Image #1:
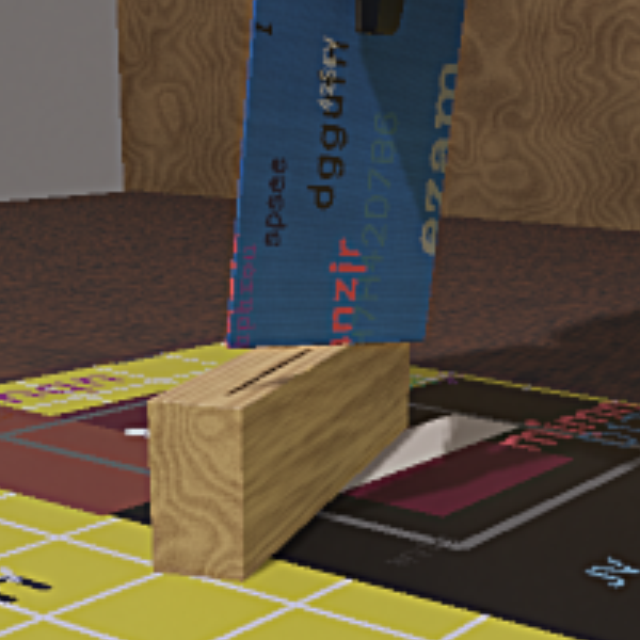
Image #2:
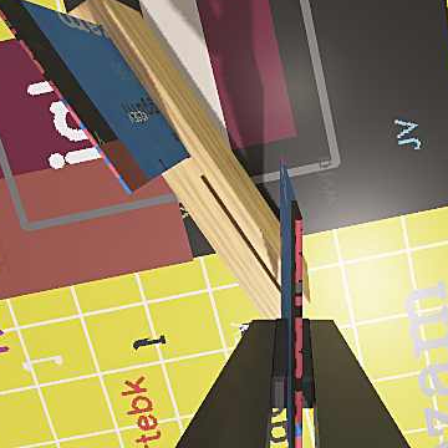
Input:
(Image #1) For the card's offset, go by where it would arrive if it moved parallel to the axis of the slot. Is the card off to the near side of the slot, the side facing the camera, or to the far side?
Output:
near

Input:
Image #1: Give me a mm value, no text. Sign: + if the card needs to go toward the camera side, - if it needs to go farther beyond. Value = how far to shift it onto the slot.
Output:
-8.7

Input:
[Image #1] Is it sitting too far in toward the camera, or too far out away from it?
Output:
Too far in toward the camera

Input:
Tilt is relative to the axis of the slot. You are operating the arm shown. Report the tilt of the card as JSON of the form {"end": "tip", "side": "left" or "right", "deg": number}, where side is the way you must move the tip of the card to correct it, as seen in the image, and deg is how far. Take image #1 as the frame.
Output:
{"end": "tip", "side": "right", "deg": 5}

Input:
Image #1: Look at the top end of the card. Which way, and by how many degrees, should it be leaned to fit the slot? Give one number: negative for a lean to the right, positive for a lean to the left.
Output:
+5°

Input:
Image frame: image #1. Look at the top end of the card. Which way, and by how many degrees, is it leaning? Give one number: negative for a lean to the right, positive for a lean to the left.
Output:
-5°

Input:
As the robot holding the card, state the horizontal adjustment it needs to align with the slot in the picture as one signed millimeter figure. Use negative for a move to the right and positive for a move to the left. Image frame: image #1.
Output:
+12.4 mm

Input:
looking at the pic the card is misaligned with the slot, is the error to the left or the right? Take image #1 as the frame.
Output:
to the right
